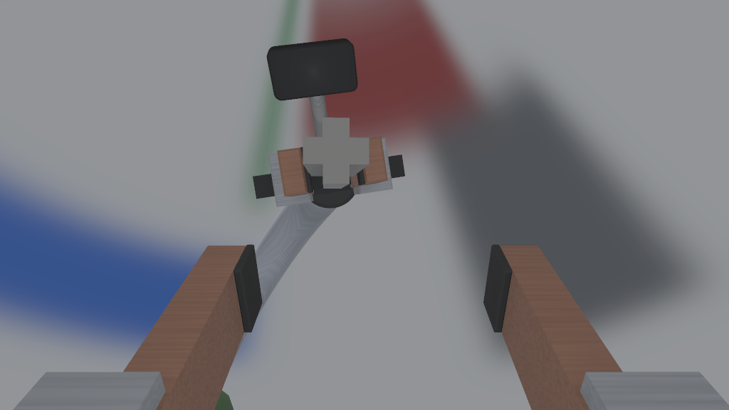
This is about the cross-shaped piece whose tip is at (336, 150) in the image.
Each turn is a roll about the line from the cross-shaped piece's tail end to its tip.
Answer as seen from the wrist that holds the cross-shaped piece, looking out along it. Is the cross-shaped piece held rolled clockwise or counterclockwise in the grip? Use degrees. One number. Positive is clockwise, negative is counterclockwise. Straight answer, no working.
-8.8
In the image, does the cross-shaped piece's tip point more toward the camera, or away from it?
toward
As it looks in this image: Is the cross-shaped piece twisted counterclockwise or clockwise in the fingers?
clockwise
